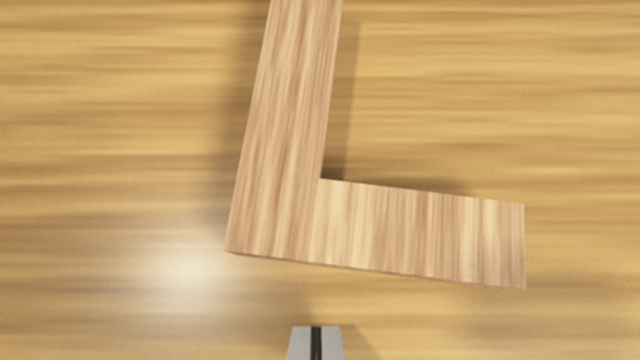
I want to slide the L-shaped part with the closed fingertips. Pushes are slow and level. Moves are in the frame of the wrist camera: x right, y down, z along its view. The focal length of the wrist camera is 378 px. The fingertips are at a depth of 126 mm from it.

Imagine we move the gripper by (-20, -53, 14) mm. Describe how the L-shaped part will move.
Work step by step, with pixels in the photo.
The push goes from (316, 350) to (263, 190).
In the photo, it goes mostly up.
The center of mass is at (336, 164).
The push's line passes left of the center of mass.
Pushing up, left of the center of mass, turns it clockwise.
Answer: It slides, and turns clockwise by about 20° (seen from above).

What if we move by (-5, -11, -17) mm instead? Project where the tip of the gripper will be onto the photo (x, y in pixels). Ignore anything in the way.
(297, 340)
